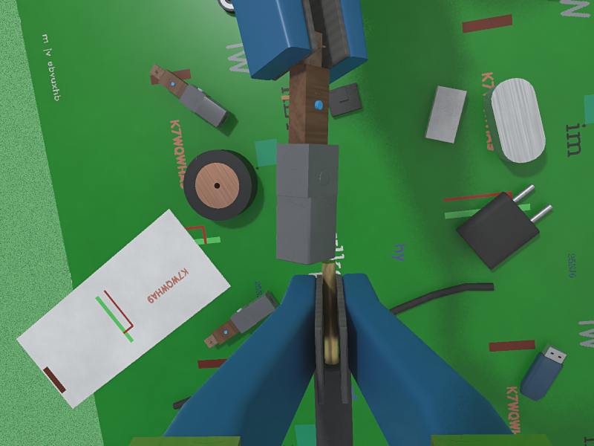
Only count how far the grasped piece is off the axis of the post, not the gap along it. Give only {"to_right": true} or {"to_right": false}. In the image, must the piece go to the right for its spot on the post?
{"to_right": true}

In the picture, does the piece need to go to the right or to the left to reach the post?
It needs to go to the right.

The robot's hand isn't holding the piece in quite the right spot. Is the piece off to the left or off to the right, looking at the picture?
It's off to the left.

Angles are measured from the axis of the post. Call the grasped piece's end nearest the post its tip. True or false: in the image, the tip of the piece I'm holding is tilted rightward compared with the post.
False

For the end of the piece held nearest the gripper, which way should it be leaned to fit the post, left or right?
left

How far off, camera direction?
3 mm too close to the camera.

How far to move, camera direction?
3 mm away from the camera.

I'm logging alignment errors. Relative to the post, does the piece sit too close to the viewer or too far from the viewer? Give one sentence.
It sits too close to the viewer.
